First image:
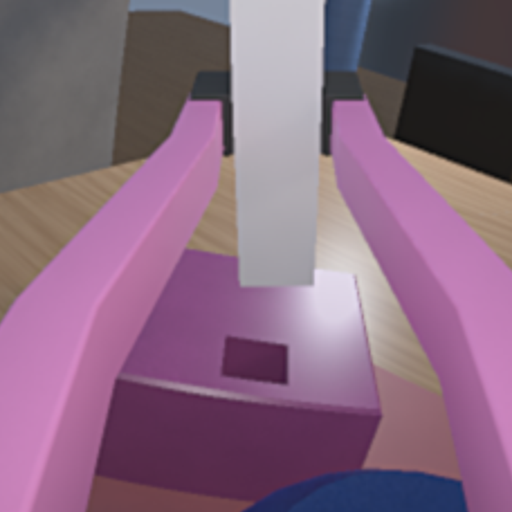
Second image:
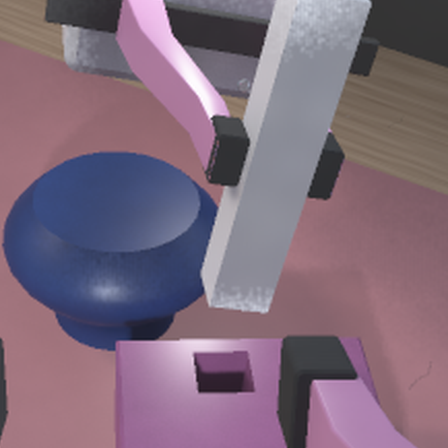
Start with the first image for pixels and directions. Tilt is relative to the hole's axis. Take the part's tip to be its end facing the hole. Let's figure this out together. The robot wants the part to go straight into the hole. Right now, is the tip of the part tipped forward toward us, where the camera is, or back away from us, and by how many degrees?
Back away from us, 10 degrees.
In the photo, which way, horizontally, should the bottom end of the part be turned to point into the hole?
Left
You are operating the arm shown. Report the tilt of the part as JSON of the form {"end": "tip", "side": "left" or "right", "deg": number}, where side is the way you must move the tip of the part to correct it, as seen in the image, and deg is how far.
{"end": "tip", "side": "left", "deg": 9}
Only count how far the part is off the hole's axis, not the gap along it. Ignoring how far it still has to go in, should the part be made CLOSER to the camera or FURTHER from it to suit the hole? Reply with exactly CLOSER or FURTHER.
FURTHER
